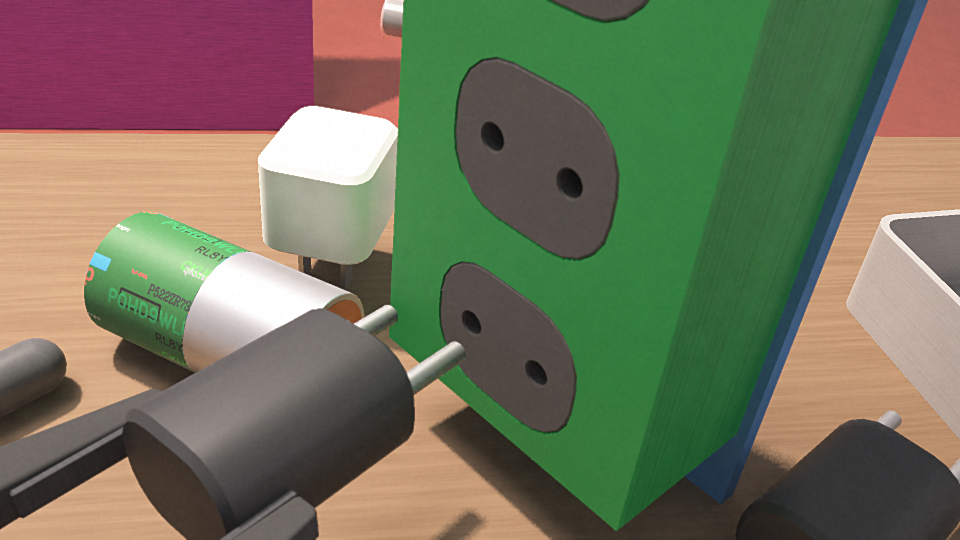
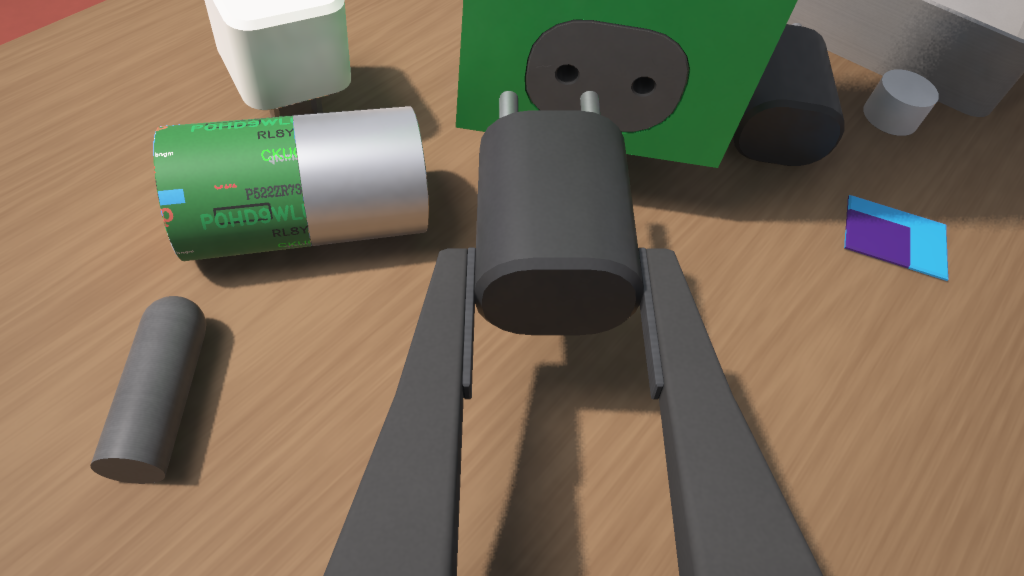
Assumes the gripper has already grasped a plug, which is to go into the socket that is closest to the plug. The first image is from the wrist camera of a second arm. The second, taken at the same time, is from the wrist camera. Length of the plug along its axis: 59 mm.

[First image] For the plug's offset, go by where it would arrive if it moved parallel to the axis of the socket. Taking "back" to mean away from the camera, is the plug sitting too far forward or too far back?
too far back
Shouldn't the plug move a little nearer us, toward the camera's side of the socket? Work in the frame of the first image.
Yes
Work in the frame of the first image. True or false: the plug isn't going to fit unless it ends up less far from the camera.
True
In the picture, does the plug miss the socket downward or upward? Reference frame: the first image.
It misses upward in the picture.
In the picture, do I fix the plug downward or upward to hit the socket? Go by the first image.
Fix it downward in the picture.
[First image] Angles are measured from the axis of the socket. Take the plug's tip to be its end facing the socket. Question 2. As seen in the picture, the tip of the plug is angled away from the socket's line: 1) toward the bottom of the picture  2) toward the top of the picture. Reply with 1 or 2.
2
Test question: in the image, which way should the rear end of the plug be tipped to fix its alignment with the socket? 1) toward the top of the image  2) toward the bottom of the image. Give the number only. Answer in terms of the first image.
1
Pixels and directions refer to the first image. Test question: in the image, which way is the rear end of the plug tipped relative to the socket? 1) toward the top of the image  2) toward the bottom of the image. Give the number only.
2
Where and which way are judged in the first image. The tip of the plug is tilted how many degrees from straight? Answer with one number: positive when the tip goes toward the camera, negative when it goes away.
-4°
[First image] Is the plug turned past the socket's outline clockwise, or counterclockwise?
counterclockwise
